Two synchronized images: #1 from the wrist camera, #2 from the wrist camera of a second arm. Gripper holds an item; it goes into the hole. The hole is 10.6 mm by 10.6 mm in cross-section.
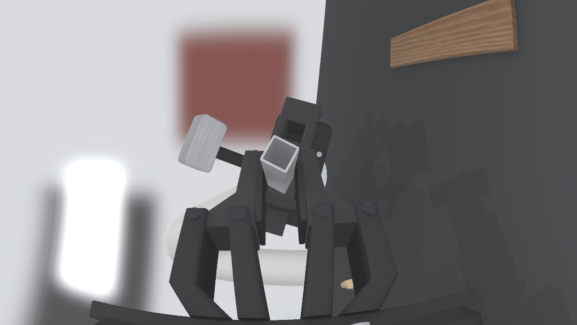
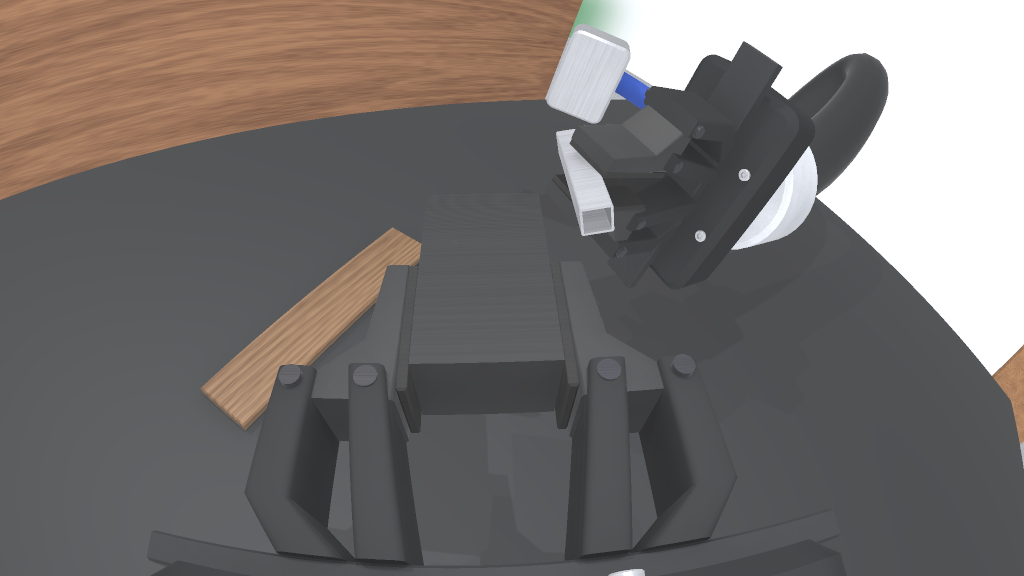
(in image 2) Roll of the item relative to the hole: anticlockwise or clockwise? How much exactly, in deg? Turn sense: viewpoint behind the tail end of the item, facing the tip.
clockwise, 11°
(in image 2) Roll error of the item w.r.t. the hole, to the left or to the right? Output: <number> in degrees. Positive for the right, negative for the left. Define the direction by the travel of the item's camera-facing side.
-11
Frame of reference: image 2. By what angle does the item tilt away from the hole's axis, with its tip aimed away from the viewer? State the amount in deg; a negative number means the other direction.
-1
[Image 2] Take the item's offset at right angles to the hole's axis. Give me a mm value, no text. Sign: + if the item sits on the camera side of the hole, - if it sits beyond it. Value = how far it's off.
-7
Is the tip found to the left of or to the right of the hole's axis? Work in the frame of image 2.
right
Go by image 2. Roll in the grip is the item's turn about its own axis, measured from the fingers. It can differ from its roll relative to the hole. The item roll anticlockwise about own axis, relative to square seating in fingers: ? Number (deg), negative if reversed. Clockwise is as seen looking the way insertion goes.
-30
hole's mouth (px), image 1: [294, 130]
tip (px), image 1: [280, 180]
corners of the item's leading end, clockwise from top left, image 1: [276, 167], [293, 176], [284, 194], [267, 184]
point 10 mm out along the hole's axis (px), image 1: [294, 123]
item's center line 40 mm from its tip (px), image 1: [279, 159]
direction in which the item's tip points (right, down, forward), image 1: [-0.02, 0.26, 0.97]
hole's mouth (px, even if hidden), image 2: [499, 220]
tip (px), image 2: [597, 220]
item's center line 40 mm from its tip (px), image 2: [574, 151]
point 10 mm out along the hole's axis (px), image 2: [498, 199]
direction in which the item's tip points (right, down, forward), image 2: [0.07, 0.72, -0.69]
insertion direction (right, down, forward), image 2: [0.06, 0.73, -0.68]
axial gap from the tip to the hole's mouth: 1 mm
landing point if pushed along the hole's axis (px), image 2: [597, 222]
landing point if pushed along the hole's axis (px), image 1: [280, 181]
